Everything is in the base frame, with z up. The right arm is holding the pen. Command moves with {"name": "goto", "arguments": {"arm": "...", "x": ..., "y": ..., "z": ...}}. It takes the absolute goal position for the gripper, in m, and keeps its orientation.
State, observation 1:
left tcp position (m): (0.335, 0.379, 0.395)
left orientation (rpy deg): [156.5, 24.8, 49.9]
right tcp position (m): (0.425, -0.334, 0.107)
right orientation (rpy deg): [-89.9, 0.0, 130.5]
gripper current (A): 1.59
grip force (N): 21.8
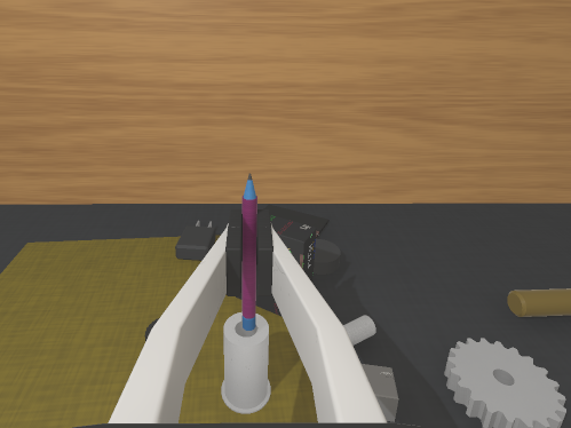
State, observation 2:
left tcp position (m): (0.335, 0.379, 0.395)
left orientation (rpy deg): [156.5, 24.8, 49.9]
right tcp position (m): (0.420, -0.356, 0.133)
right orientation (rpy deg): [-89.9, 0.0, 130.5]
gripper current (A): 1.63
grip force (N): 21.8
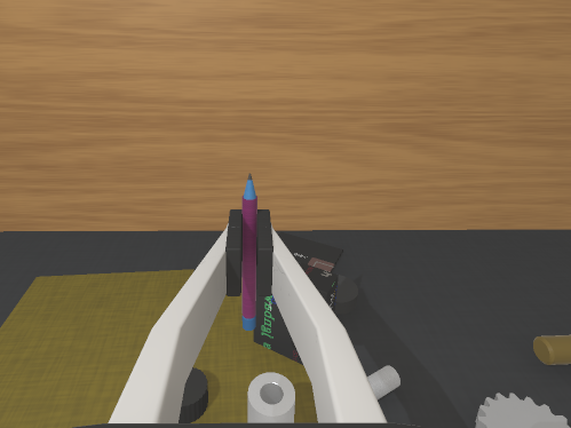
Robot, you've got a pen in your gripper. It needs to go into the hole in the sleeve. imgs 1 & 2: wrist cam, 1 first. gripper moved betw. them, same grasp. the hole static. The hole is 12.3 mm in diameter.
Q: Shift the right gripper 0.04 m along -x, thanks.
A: {"name": "goto", "arguments": {"arm": "right", "x": 0.380, "y": -0.356, "z": 0.133}}
